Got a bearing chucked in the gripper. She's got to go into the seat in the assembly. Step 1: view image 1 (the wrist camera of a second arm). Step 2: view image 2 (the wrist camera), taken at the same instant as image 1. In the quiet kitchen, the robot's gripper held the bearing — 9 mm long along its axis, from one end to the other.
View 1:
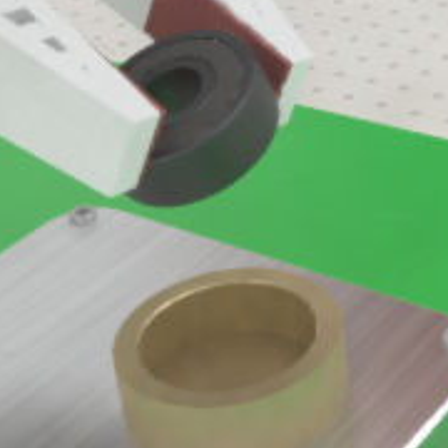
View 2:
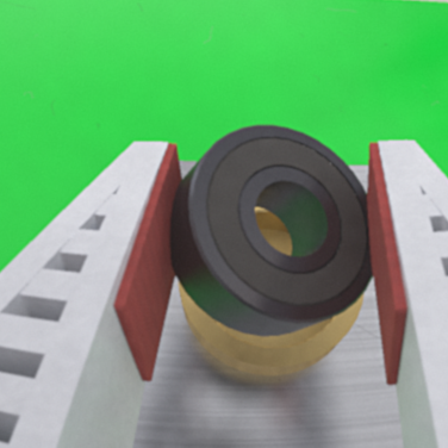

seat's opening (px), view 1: (227, 332)
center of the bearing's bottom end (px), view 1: (195, 136)
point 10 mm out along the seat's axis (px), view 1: (217, 269)
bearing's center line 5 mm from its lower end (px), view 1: (180, 111)
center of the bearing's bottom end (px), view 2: (258, 241)
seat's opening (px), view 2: (272, 276)
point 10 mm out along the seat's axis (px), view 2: (277, 255)
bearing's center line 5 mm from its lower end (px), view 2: (277, 228)
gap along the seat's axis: 26.8 mm
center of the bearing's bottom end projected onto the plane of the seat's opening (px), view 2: (248, 300)
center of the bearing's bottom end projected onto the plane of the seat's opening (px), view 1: (222, 308)
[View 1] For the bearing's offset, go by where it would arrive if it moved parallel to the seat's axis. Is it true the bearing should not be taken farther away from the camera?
Yes
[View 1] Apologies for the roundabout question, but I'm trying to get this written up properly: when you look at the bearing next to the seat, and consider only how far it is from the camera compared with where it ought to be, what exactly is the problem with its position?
It's too far from the camera
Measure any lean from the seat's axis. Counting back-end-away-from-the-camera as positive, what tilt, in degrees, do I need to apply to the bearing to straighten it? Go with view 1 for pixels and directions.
14.6 degrees
